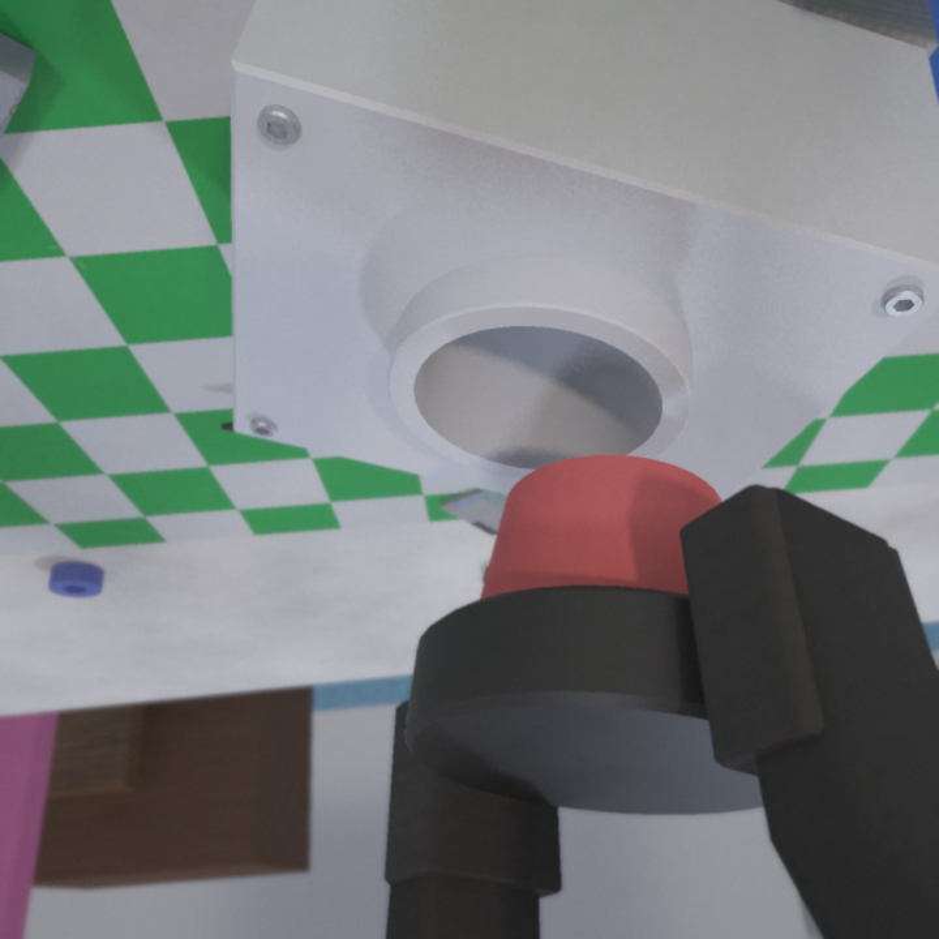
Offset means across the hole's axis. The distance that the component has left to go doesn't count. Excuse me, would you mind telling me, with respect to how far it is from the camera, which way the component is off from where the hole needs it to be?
Too far from the camera
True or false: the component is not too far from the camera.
False
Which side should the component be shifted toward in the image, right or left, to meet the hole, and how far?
Left, 11.5 mm
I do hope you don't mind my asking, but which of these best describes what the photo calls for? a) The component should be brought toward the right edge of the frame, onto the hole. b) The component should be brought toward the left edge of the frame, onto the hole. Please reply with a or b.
b
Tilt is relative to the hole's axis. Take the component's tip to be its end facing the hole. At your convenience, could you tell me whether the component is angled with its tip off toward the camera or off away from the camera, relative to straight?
Away
